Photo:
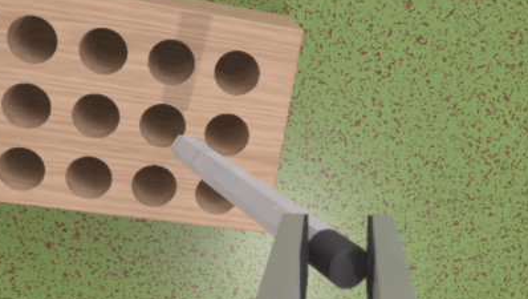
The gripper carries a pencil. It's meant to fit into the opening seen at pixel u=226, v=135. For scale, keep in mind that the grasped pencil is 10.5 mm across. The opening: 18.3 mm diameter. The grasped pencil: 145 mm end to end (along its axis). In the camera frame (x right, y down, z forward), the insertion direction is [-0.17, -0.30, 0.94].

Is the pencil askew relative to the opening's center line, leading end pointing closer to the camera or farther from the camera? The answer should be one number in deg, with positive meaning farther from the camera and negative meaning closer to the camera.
3.3
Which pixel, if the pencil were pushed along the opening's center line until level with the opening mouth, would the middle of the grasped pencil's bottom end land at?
(173, 134)
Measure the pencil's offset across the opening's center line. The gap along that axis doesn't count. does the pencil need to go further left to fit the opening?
no
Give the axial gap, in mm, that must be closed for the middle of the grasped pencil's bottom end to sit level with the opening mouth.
8.0 mm
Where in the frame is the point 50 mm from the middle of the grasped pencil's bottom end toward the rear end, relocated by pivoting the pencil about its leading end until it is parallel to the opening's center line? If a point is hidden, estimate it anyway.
(168, 180)
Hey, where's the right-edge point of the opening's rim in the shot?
(249, 134)
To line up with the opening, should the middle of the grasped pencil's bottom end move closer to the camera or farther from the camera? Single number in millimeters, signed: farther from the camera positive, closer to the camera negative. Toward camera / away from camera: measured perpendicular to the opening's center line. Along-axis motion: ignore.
0.7
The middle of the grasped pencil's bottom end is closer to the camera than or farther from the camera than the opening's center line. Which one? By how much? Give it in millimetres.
closer, 0.7 mm
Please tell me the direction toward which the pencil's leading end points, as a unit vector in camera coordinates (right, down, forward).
[-0.46, -0.23, 0.86]
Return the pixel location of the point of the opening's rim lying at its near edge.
(226, 113)
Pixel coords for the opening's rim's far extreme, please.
(227, 156)
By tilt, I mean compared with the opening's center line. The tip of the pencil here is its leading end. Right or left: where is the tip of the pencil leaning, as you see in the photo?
left
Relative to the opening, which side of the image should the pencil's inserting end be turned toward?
Right
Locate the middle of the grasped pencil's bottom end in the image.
(173, 139)
